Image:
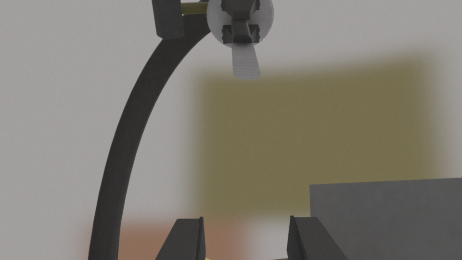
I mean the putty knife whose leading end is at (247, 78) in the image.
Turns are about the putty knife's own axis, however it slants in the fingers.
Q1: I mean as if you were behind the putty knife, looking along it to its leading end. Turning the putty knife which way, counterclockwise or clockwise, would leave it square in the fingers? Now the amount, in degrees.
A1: clockwise, 4.2°

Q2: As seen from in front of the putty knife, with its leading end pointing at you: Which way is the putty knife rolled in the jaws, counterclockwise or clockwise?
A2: clockwise

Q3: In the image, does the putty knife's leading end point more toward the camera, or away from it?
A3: toward
